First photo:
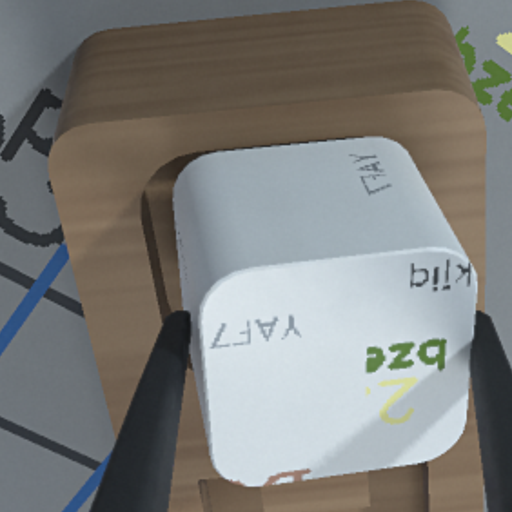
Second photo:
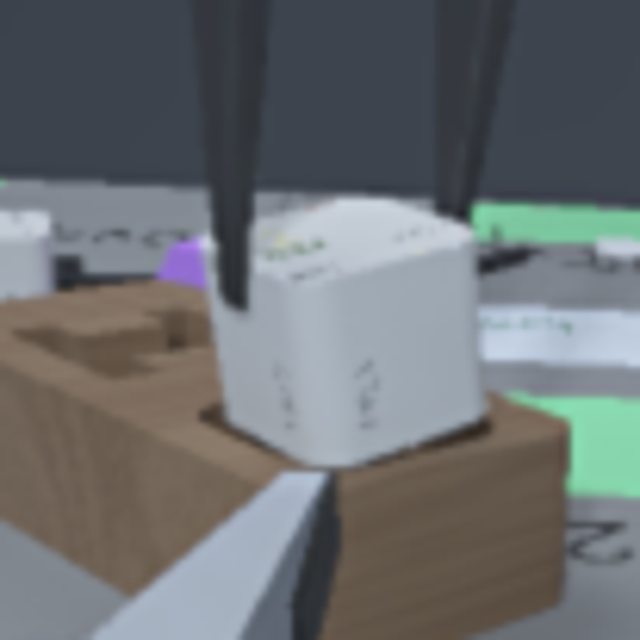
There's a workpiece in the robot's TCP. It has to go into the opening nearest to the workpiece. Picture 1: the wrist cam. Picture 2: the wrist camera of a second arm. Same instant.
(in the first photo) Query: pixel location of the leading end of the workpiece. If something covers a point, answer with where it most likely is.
(296, 250)

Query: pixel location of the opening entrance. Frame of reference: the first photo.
(289, 266)

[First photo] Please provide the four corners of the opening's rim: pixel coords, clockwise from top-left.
(128, 158), (421, 130), (428, 360), (174, 385)

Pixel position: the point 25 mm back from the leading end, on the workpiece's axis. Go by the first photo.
(333, 353)

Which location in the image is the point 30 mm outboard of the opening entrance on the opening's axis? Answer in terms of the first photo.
(297, 398)

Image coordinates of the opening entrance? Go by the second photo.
(347, 420)

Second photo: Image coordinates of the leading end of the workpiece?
(357, 412)

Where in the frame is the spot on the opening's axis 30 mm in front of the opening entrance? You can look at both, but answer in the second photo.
(348, 238)

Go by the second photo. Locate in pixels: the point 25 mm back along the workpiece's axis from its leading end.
(339, 263)

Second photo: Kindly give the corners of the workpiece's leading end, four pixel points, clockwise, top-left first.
(213, 414), (383, 358), (502, 411), (325, 476)

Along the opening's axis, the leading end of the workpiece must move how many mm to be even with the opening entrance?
2.7 mm

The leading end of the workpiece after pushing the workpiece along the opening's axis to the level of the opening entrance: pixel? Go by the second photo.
(357, 428)

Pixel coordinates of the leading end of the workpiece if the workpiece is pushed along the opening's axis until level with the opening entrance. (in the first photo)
(296, 240)

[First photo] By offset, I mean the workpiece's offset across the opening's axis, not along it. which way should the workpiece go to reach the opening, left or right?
left

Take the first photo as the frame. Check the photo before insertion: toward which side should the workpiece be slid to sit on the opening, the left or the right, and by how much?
The left, 1.3 mm

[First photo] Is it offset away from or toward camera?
Toward

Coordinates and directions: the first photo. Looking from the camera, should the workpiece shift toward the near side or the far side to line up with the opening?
Far side

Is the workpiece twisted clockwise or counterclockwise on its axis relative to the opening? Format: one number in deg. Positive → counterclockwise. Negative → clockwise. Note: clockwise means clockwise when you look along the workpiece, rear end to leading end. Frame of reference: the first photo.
-4

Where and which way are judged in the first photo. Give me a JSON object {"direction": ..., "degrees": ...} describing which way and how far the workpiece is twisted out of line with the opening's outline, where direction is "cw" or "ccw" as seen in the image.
{"direction": "cw", "degrees": 4}

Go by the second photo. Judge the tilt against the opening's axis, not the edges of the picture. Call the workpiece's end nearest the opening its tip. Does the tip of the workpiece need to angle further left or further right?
Further left

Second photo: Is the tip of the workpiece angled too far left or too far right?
Too far right
